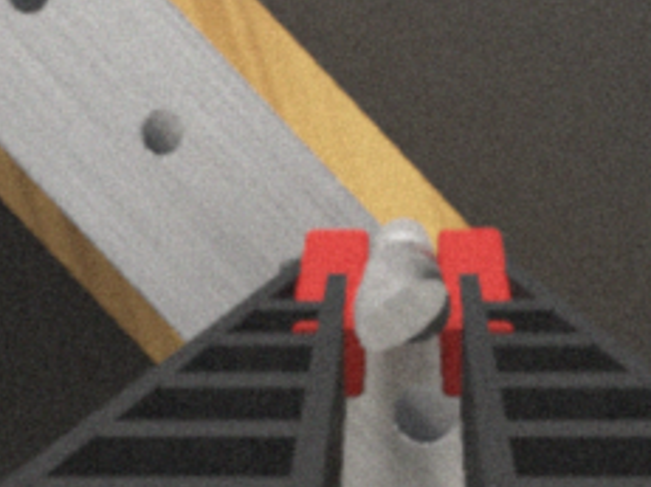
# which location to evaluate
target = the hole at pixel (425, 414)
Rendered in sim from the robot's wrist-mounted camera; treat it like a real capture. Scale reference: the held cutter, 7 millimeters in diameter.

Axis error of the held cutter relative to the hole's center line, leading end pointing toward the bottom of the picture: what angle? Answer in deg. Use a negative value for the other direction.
-2
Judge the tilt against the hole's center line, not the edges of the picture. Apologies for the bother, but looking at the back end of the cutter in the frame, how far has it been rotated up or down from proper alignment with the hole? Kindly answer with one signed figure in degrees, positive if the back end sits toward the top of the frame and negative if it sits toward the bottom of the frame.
-2°
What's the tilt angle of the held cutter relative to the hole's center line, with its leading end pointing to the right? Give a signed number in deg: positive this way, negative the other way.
0
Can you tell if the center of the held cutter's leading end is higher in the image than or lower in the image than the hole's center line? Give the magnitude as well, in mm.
Higher, 21.7 mm
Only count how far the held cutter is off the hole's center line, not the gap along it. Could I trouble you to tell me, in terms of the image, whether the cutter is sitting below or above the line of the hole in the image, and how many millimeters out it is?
Above, 21.7 mm
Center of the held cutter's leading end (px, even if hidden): (403, 245)
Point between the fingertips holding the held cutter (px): (402, 262)
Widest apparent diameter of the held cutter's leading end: 44 px
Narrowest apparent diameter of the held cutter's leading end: 44 px
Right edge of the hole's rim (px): (458, 414)
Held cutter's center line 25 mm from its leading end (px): (403, 259)
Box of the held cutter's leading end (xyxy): [381, 223, 425, 267]
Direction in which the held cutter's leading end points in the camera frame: [0.00, -0.05, 1.00]
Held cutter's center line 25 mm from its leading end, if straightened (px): (403, 250)
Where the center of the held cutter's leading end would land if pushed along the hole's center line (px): (402, 245)
